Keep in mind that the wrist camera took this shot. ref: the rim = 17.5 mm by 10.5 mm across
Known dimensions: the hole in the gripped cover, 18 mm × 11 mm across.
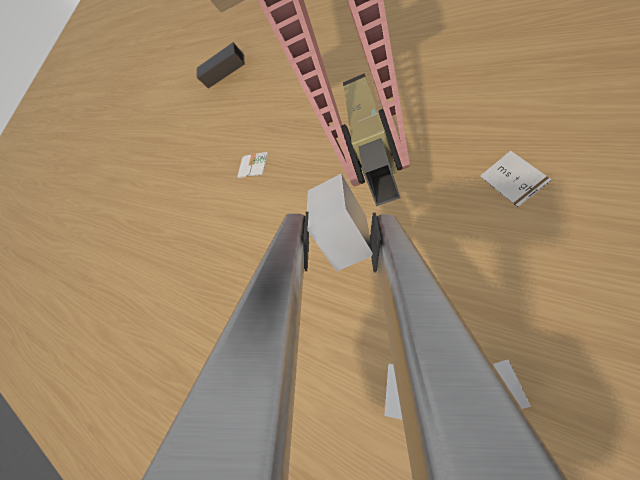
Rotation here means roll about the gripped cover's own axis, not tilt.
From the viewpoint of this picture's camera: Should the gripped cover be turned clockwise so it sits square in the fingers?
Yes
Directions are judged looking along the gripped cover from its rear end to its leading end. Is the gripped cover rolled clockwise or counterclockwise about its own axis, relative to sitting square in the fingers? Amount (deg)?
Counterclockwise, 30°
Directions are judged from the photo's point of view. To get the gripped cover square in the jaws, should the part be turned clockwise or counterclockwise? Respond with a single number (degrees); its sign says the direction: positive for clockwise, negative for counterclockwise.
+30
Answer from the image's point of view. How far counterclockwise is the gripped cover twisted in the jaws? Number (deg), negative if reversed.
+30
